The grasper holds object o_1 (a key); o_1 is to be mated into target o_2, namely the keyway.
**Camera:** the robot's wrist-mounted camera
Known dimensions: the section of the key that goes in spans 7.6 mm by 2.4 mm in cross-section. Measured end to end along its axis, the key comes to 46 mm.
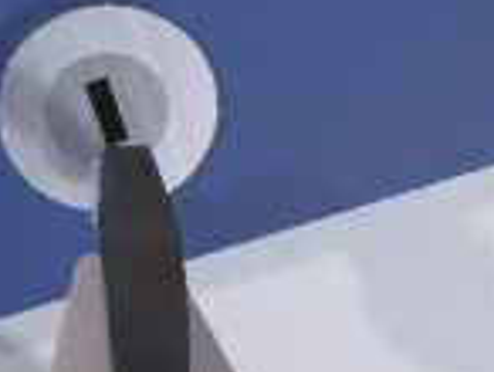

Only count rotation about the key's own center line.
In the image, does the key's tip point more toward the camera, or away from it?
away
